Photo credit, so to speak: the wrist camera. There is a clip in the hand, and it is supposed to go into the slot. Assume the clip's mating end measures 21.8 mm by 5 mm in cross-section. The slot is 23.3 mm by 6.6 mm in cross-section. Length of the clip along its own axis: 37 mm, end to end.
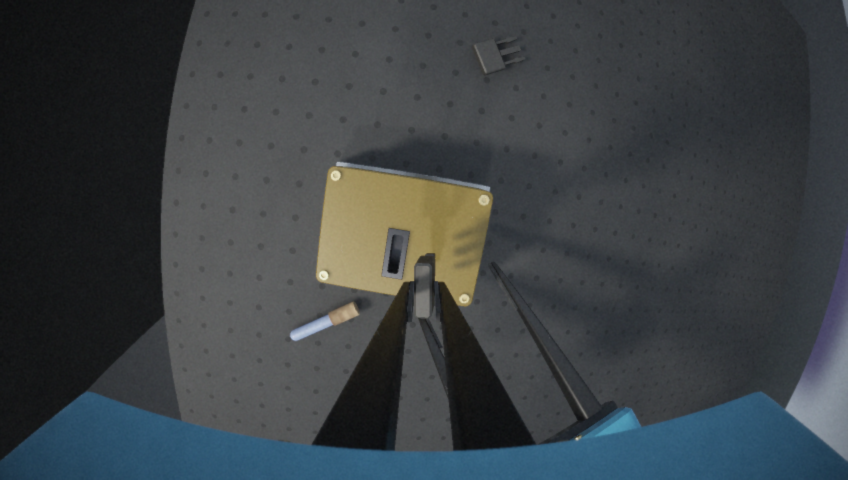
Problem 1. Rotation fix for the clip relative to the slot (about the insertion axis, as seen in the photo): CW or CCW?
CW
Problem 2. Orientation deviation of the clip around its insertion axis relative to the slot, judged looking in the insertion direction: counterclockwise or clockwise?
counterclockwise
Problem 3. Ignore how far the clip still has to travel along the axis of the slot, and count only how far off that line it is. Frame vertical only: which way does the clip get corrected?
Toward the top
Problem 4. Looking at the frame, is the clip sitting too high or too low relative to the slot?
Too low
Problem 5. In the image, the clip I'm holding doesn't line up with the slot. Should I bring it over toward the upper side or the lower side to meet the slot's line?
upper
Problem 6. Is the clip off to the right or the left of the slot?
It's off to the right.
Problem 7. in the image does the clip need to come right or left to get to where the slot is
left
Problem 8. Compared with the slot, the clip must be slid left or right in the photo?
Left
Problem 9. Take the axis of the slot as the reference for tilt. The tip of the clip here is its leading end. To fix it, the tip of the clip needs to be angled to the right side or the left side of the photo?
It needs to be angled to the left side.
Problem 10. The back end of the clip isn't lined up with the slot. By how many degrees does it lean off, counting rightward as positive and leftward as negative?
-7°
